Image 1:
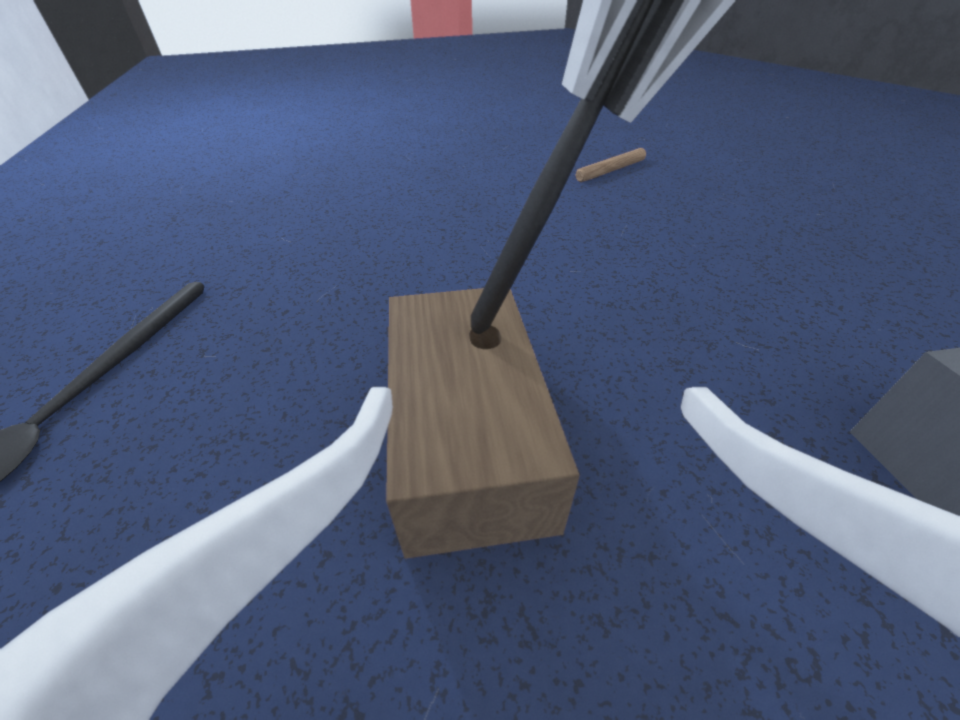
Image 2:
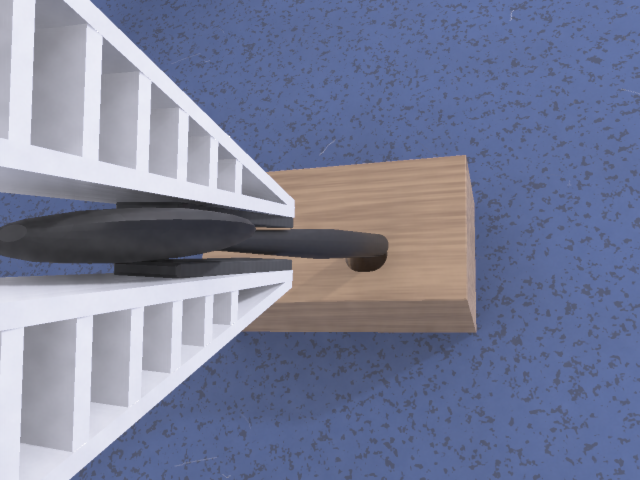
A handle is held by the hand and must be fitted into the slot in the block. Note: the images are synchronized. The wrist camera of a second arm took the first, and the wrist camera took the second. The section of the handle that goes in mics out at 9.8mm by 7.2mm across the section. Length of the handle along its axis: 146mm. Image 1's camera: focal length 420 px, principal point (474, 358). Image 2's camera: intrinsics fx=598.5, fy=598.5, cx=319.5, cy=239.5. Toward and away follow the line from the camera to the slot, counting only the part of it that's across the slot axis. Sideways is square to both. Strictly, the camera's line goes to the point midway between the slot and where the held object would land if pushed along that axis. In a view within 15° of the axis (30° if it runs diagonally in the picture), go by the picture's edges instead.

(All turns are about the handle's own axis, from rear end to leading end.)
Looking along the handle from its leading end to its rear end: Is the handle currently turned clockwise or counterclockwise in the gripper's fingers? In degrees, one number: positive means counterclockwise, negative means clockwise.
-10
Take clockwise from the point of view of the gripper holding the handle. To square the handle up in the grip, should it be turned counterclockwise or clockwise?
Clockwise
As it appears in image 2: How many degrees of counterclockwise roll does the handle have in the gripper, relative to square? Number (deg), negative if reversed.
10
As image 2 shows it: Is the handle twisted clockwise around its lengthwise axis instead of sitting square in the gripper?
No
